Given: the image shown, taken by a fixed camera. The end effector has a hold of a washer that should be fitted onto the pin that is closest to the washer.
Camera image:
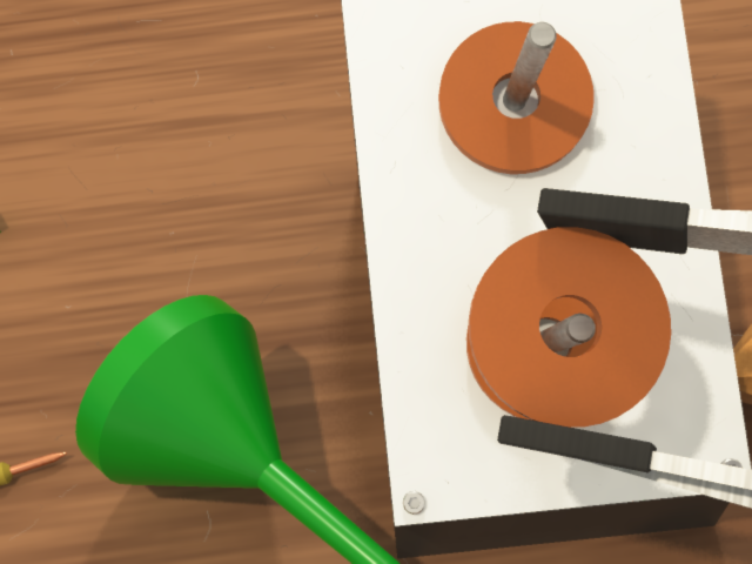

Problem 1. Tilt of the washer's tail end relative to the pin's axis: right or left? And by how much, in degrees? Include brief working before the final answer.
Leading end at (566, 327)
10 mm back along its center line: (575, 323)
If it were straight, that would be at (575, 323)
The difference has a component of 0.1 px left
At about 4.94 px/mm, that's 0.1 / 4.94 = 0.0 mm
Its tail end leans asin(0.0 / 10) = 0° that way
Final answer: 0 deg
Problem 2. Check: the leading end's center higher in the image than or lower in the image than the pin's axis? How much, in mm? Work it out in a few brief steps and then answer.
Leading end at (566, 327), pin at (580, 327)
Gap along the axis ≈ 4.9 mm
Pushed straight on, it lands at (562, 329)
Its miss has a component of 1.8 px down in the image
Scale that way ≈ 4.58 px/mm
Offset = 1.8 / 4.58 = 0.4 mm
Final answer: lower, 0.4 mm
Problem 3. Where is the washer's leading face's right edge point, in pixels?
(664, 327)
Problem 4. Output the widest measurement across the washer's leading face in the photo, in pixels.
199 px
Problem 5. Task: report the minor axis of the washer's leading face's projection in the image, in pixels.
193 px
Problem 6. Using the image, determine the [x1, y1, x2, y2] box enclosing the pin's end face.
[568, 315, 593, 340]
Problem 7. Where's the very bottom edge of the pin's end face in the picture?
(581, 340)
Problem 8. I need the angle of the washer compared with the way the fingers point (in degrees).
72 deg
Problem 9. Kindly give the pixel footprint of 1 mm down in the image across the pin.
4.6
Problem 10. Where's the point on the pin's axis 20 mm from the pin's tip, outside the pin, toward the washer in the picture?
(601, 318)
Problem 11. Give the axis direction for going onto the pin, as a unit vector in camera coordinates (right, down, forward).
[0.00, 0.14, 0.99]
